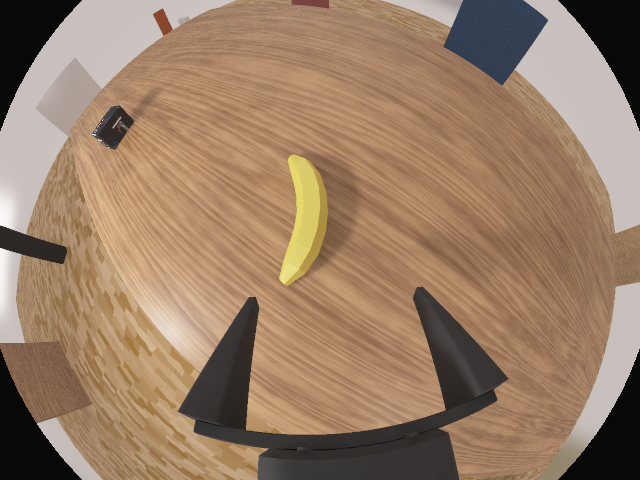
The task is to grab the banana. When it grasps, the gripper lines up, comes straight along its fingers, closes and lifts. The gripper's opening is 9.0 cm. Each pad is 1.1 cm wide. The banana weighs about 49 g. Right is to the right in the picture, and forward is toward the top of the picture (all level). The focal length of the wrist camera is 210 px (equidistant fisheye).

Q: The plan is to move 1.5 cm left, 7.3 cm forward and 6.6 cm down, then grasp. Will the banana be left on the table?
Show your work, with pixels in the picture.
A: Open fingertips: [266, 216] and [363, 211]
Their height above the table: 0.7 cm
Way in: clear.
The fingers overlap it by 2.8 cm from their tips.
Width at the pads: 2.9 cm
Once gripped, the pads press on it about 5° from head-on.
Weight: about 49 g
Center of mass: [306, 211]
The pads can hold that.
Answer: No.
